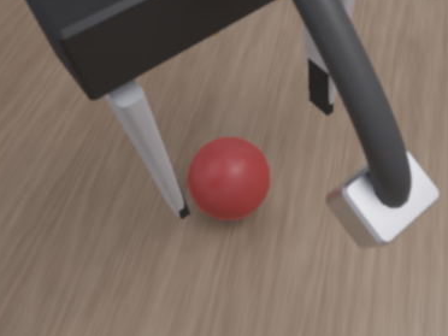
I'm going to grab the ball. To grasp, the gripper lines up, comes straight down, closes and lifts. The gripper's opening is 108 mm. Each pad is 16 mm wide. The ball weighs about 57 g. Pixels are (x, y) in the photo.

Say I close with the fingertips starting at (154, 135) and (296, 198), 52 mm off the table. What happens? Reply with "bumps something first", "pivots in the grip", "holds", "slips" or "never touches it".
slips
